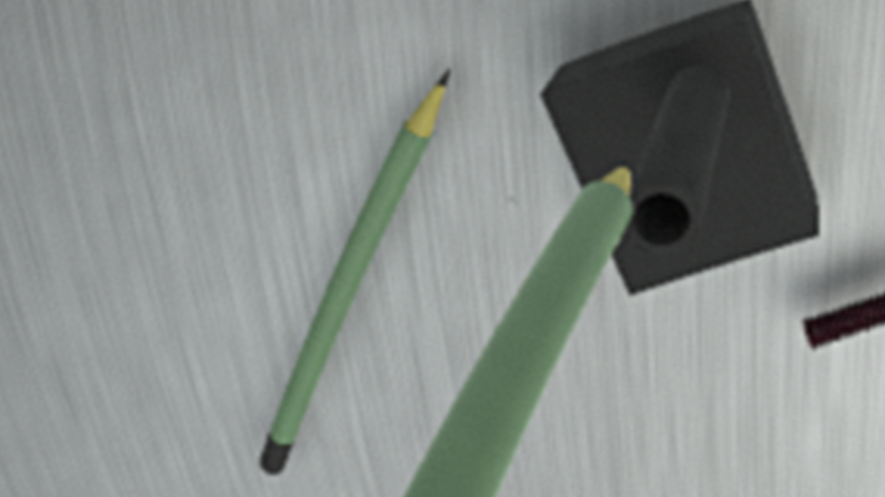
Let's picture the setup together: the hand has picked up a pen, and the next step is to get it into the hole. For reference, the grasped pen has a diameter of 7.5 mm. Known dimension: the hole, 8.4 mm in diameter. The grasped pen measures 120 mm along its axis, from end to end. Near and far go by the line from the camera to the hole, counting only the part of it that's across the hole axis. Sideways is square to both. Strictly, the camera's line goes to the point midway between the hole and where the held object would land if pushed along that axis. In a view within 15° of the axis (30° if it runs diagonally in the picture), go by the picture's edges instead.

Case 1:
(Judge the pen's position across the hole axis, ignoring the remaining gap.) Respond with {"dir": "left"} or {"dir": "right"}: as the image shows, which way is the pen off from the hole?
{"dir": "left"}

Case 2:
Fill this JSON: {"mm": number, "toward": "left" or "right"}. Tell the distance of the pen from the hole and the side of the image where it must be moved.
{"mm": 7.0, "toward": "right"}

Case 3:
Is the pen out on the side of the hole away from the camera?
No

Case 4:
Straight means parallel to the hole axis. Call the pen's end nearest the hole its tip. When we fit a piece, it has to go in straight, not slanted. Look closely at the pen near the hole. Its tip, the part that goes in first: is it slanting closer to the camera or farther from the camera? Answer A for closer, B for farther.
A

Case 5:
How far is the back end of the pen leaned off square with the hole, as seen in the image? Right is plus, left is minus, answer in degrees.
-4°
